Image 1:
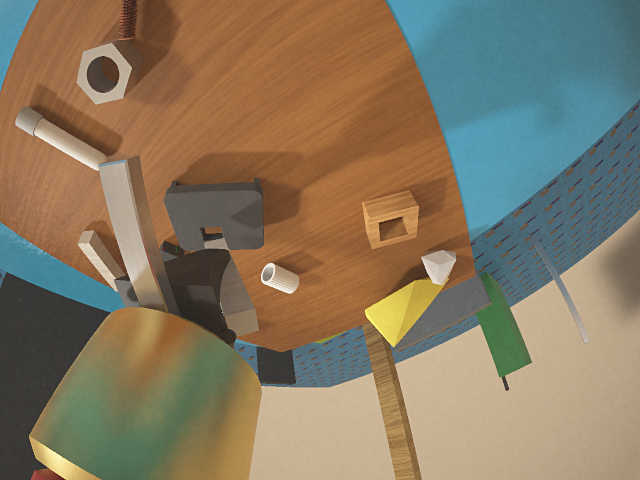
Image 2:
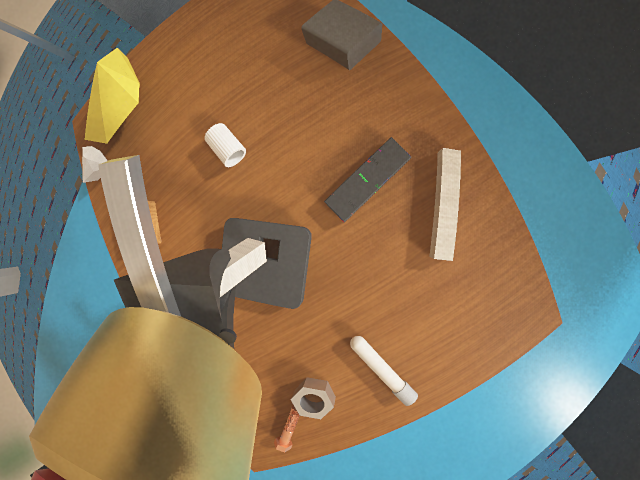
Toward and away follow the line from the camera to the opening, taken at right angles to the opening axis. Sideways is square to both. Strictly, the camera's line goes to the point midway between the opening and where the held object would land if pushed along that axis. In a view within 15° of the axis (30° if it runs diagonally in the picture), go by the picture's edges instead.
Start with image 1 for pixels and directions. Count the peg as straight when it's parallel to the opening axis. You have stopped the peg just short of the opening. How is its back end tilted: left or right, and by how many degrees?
Right, 10°
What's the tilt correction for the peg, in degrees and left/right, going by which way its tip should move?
10° right
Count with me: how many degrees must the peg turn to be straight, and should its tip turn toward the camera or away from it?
28 degrees, toward the camera.
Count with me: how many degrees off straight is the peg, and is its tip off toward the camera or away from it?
28 degrees, away from the camera.
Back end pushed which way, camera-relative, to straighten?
Away from the camera.
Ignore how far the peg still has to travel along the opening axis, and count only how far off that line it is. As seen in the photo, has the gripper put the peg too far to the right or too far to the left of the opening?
It has put it too far to the right.
